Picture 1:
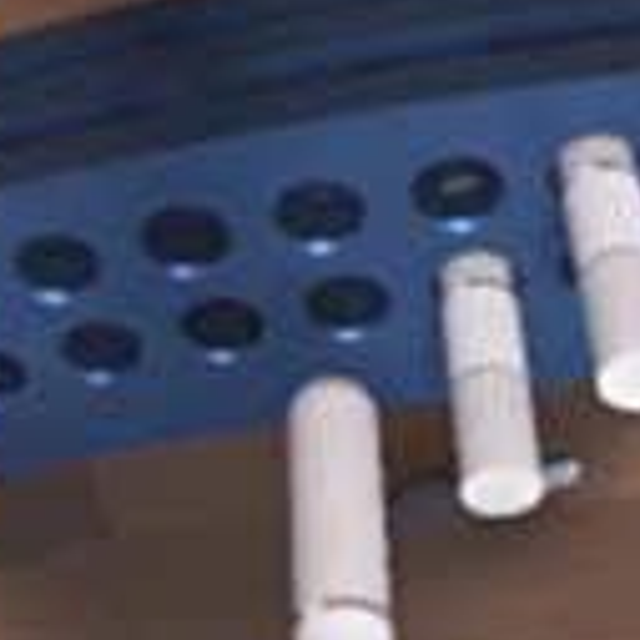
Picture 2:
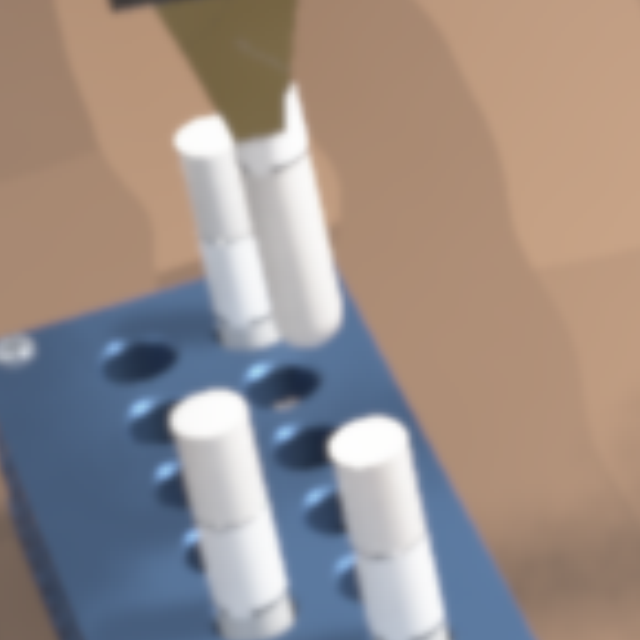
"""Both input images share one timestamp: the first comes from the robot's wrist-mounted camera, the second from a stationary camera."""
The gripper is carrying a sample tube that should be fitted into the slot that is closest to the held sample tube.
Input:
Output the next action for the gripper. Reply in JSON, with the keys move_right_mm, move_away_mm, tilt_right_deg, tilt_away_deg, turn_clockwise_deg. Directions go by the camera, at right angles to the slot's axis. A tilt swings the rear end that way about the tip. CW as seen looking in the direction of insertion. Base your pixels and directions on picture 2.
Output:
{"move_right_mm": -0.5, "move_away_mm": 0.4, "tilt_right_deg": 0, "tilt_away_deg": 0, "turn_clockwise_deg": 0}
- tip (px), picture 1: (331, 388)
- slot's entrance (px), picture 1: (319, 216)
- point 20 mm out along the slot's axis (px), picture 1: (325, 342)
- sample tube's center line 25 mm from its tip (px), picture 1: (340, 592)
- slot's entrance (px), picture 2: (343, 508)
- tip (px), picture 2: (311, 340)
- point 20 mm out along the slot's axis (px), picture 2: (316, 383)
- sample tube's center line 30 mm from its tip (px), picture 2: (268, 144)
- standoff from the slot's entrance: 27 mm
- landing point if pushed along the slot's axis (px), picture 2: (347, 509)
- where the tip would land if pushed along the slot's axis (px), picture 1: (323, 212)
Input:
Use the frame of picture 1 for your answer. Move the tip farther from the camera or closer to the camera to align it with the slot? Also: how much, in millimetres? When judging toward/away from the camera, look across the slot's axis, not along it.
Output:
farther, 1 mm
